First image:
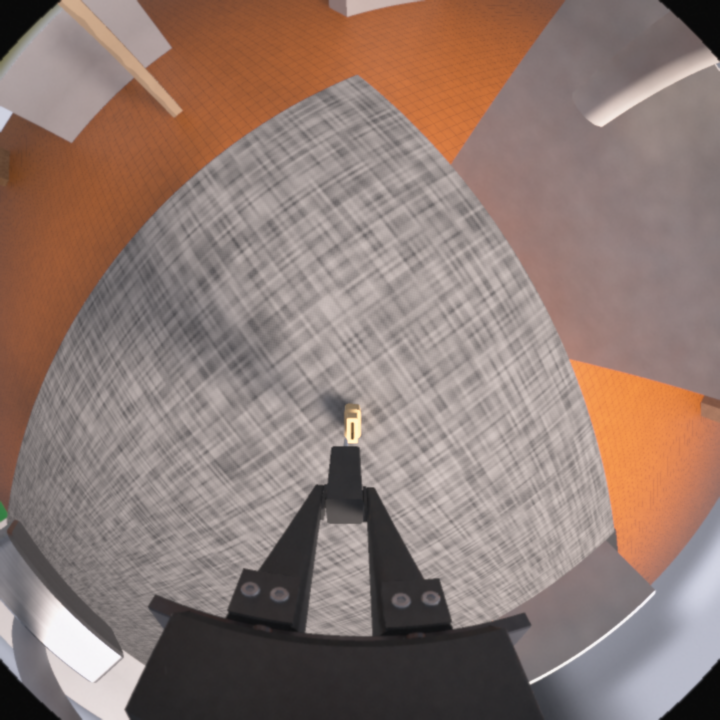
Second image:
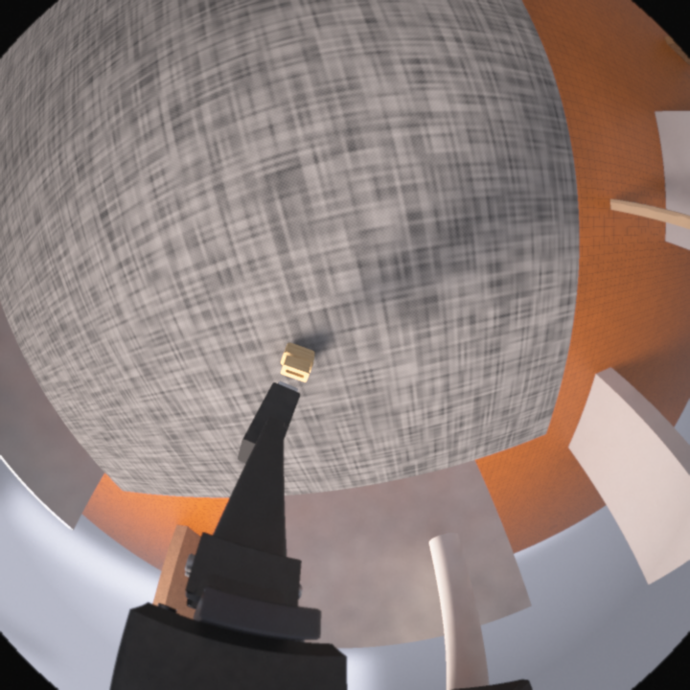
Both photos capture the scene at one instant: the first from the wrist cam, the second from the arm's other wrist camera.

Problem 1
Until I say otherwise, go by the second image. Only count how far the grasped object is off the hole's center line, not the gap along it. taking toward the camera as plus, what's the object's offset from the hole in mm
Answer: +4.0 mm
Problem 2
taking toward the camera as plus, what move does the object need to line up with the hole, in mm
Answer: -4.0 mm
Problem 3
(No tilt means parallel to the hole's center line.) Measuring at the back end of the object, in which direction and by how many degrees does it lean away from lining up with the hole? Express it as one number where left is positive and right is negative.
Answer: +7°
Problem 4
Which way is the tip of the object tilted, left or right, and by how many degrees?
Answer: Right, 7 degrees
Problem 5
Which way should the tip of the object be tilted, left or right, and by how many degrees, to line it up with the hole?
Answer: Left, 7 degrees
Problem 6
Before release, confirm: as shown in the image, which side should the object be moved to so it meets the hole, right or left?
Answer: Right
